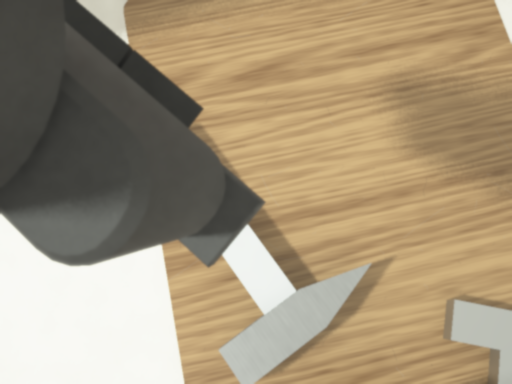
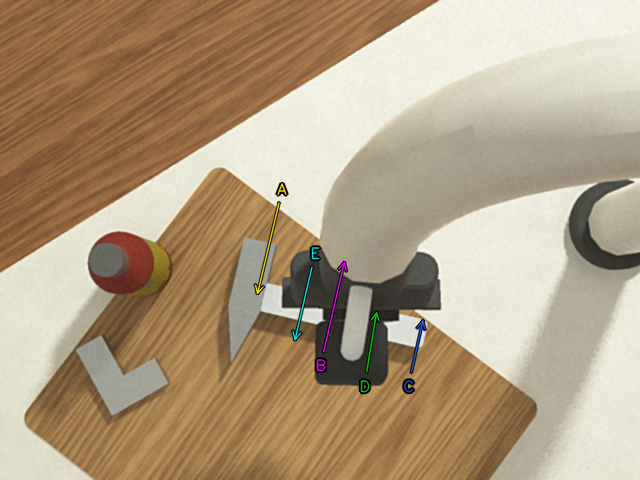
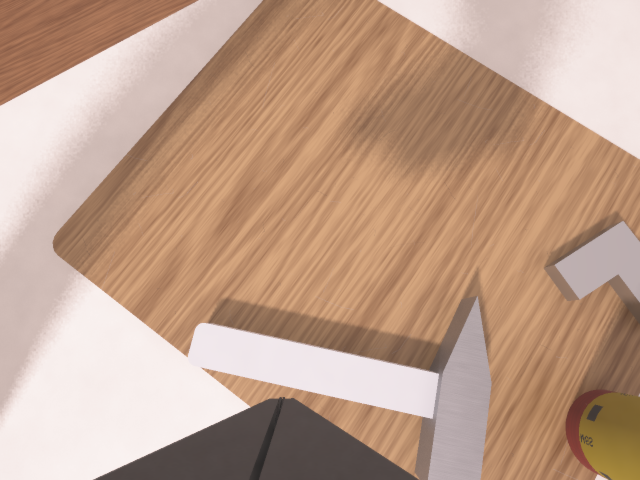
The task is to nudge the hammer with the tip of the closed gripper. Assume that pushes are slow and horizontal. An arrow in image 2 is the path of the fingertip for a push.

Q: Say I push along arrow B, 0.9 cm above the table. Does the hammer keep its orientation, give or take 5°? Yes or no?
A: No
